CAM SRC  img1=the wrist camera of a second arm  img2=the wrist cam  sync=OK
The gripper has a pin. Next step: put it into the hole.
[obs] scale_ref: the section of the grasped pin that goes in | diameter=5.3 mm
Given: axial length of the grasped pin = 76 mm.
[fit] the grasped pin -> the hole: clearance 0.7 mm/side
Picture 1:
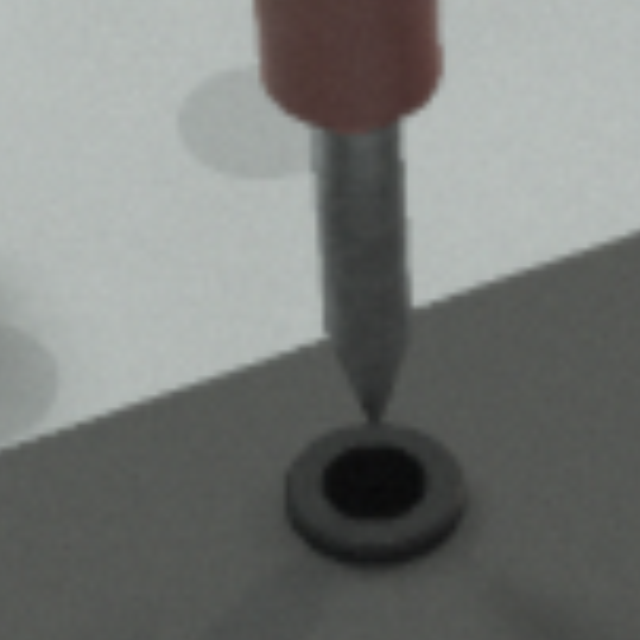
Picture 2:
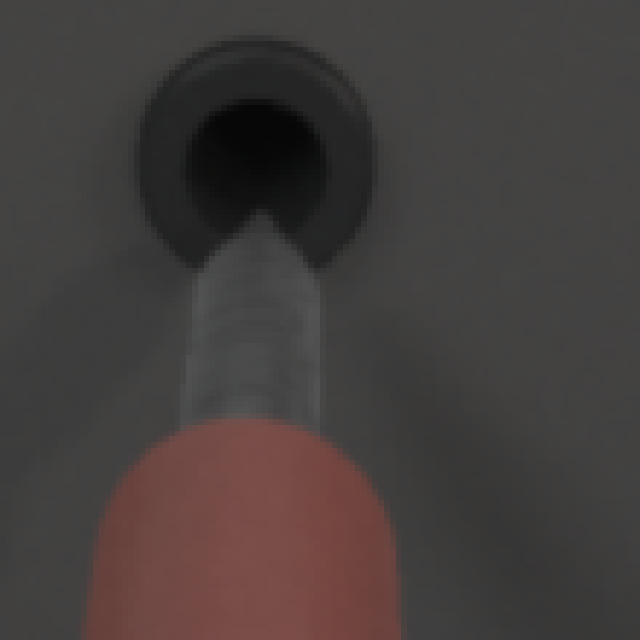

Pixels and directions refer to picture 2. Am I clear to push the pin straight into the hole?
Yes. It's lined up and straight, so slide it straight in.
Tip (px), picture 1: (375,421)
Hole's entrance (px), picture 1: (374,482)
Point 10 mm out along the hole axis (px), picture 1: (367,363)
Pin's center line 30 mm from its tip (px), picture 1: (349,33)
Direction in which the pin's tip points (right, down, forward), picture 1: [-0.05, 0.60, 0.80]
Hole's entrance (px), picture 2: (256,170)
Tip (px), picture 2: (260,221)
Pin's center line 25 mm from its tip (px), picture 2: (247,529)
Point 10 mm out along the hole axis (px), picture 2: (252,266)
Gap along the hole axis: 5 mm
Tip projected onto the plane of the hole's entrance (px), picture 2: (261,172)
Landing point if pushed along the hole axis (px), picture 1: (378,483)
